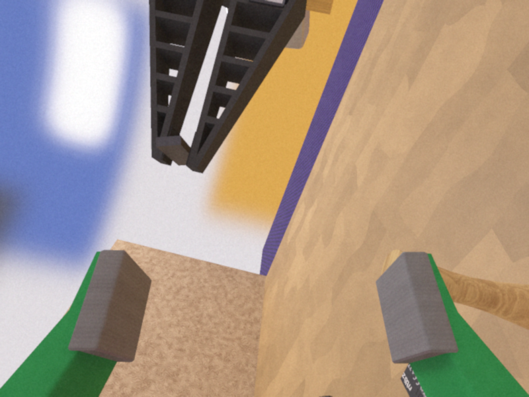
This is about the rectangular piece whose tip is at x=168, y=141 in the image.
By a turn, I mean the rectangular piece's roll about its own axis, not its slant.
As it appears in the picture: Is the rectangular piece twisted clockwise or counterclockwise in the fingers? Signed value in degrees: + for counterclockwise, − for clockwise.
18

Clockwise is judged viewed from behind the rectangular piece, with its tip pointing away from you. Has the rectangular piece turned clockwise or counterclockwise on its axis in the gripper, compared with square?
clockwise
